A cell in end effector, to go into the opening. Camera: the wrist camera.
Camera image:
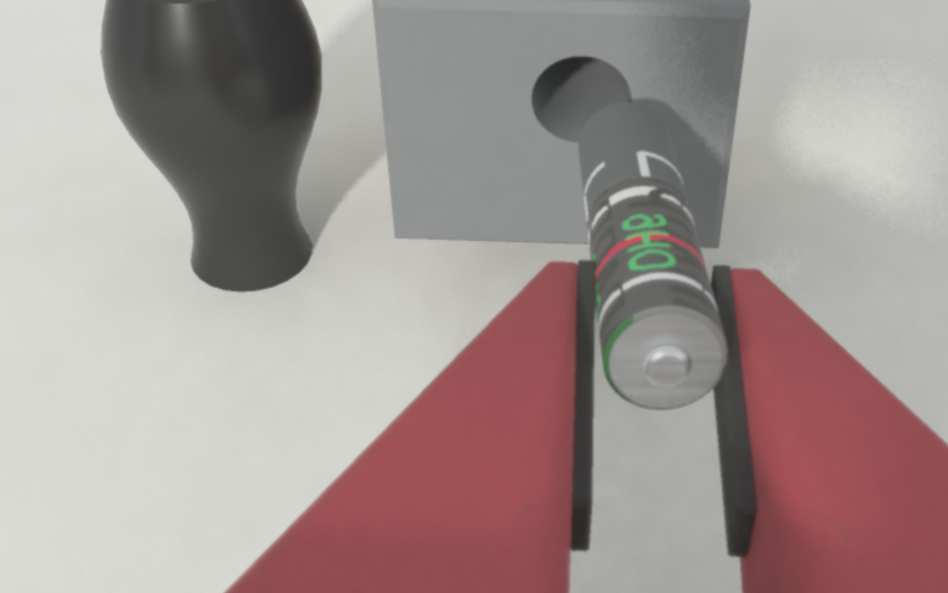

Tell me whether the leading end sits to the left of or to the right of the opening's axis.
Right
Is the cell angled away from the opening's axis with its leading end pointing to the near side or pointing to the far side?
Far side
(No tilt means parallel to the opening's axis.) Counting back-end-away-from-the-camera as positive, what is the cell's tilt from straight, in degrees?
-10 degrees
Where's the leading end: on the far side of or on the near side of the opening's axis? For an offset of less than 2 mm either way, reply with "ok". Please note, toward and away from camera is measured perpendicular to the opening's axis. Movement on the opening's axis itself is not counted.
ok
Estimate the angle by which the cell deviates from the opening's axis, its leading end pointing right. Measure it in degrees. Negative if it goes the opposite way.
-4
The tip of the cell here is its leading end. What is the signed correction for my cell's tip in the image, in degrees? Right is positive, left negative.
4°
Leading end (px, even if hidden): [624, 144]
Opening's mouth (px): [581, 100]
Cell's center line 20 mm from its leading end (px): [640, 227]
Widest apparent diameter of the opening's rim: 100 px
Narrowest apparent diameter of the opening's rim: 86 px
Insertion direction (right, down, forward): [0.02, -0.68, 0.73]
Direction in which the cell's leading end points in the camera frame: [-0.04, -0.55, 0.83]
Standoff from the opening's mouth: 8 mm
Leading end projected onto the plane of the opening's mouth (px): [623, 104]
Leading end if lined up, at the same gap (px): [580, 140]
